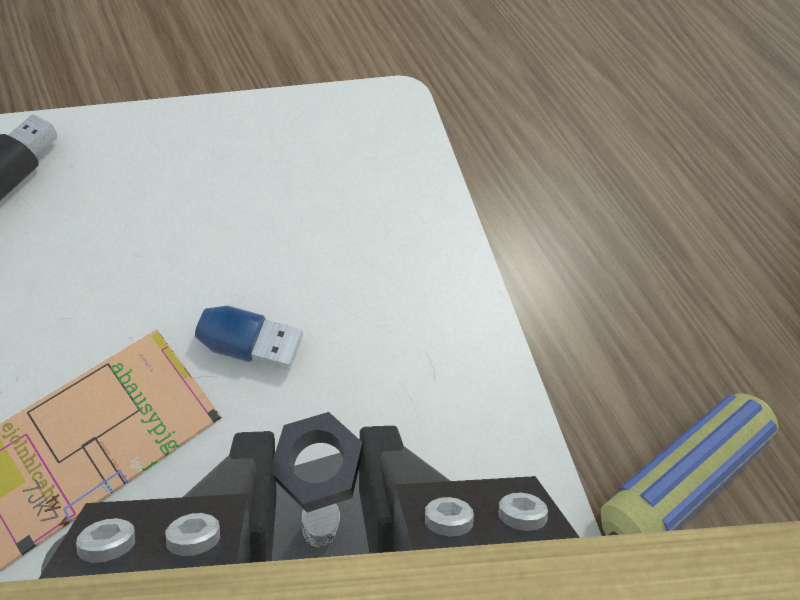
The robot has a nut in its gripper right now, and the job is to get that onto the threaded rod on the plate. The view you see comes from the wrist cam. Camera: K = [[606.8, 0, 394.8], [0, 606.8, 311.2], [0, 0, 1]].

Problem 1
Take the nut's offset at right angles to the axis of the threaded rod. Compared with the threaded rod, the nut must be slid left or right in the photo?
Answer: Right
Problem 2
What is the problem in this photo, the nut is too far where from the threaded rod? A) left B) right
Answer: A
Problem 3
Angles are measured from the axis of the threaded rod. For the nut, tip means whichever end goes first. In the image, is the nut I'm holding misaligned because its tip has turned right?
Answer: Yes
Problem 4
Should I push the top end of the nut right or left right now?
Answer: Right
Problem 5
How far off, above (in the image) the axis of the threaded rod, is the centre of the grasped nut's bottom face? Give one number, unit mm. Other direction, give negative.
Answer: 4
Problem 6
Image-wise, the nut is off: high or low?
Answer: High
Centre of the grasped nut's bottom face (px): (319, 467)
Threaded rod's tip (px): (320, 515)
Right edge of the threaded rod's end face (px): (339, 516)
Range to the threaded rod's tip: 13.0 cm
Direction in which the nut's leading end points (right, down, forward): [-0.04, 0.49, 0.87]
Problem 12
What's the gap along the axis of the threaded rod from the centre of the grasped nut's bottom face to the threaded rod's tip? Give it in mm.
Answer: Hard to tell from nearly end-on: about 19 to 33 mm. A side view would help.
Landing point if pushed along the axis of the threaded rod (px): (318, 496)
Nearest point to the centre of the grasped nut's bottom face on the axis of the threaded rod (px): (323, 491)
